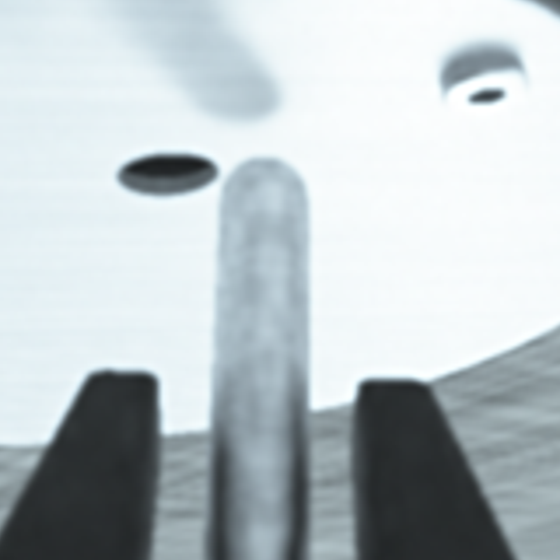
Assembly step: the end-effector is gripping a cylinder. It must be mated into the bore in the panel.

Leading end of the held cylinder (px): [265, 158]
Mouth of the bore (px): [168, 175]
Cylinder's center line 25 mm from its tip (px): [257, 538]
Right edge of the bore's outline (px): [221, 171]
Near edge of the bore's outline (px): [165, 151]
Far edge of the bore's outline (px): [171, 196]
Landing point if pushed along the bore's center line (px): [263, 131]

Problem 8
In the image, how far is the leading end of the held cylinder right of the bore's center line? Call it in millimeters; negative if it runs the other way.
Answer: 7.5

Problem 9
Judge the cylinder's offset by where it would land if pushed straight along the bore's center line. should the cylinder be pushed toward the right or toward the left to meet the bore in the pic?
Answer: toward the left

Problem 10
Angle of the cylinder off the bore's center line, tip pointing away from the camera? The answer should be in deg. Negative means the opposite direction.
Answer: -6

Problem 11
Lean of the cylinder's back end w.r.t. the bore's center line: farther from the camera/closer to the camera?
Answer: Farther

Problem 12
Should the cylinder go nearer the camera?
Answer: No

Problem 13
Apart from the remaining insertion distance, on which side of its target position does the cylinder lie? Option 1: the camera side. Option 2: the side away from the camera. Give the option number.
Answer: 1
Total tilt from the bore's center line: 8 degrees
